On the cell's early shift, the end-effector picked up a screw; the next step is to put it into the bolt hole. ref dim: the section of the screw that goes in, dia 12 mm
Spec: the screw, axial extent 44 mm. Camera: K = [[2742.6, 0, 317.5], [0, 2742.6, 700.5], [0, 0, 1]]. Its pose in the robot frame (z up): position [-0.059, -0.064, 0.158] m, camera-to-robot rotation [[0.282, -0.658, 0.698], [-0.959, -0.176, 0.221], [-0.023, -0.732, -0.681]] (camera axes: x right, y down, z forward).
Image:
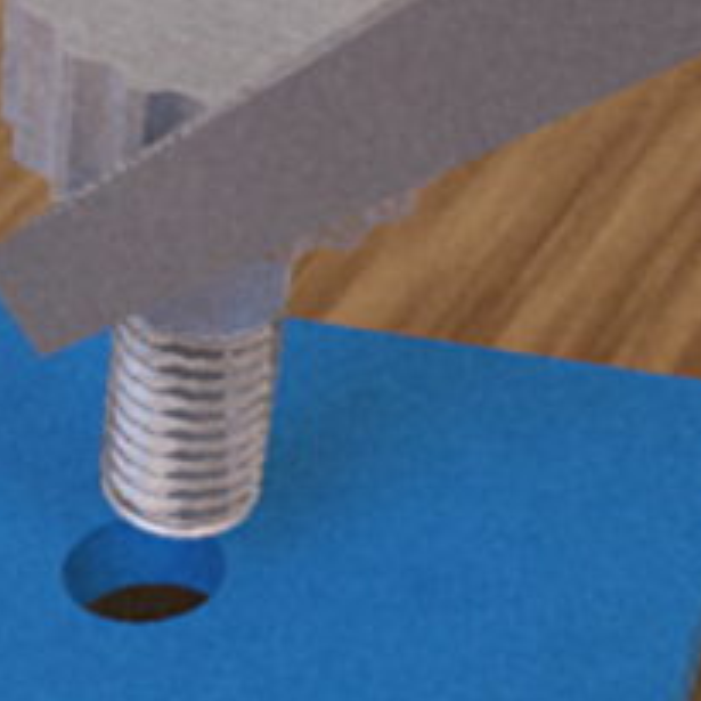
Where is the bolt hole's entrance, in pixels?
(144, 568)

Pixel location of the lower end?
(179, 486)

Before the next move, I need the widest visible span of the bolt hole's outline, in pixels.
166

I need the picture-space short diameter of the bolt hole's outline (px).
106

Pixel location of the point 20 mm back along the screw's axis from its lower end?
(204, 276)

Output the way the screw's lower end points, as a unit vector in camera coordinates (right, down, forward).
[-0.12, 0.66, 0.74]

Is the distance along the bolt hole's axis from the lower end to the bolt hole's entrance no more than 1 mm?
no

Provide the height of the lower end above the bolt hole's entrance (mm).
9.2

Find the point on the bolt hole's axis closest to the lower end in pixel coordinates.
(136, 474)

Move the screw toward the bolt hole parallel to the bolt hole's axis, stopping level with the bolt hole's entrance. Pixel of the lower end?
(186, 580)

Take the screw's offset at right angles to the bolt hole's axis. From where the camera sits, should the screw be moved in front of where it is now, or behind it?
behind

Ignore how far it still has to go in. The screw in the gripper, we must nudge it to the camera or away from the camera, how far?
Away from the camera, 1.8 mm.

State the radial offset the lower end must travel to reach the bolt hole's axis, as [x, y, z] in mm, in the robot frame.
[0.5, 3.6, 0.0]

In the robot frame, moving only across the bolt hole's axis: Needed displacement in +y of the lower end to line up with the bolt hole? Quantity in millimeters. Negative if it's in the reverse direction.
3.6

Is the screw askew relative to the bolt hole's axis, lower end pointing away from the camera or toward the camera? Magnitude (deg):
6° away

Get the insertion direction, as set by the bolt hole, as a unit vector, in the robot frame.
[0.00, 0.00, -1.00]

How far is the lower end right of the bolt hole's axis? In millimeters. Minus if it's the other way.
3.1

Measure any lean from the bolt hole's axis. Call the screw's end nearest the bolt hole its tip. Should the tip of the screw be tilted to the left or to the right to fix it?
The tip should be tilted to the right.

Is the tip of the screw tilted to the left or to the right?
The tip is tilted to the left.
